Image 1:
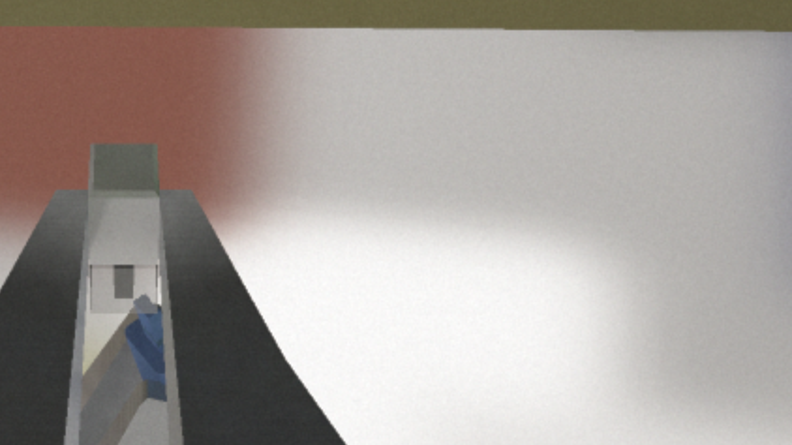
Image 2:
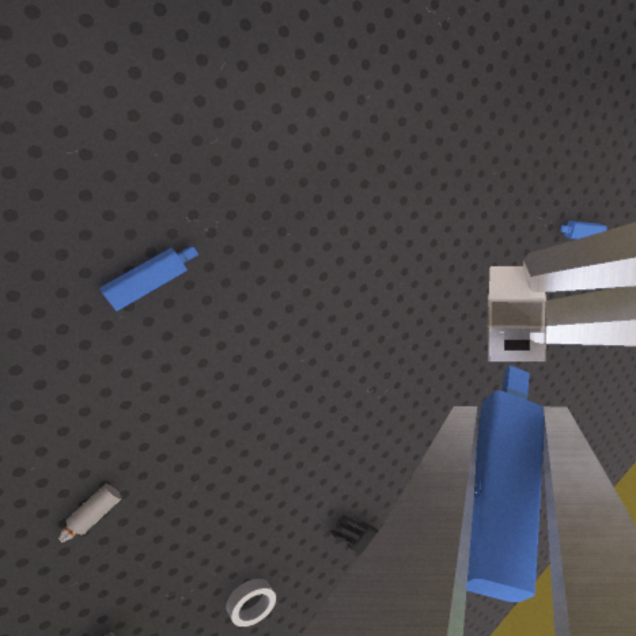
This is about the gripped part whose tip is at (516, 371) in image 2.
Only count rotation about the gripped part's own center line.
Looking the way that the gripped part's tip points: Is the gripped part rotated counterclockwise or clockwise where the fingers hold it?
clockwise

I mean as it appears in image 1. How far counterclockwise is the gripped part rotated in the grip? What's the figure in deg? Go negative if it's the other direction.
31

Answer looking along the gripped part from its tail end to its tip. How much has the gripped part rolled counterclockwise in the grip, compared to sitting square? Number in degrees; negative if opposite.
-31

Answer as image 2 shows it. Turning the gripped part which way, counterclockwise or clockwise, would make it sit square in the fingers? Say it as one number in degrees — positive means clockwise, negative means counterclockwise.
-31
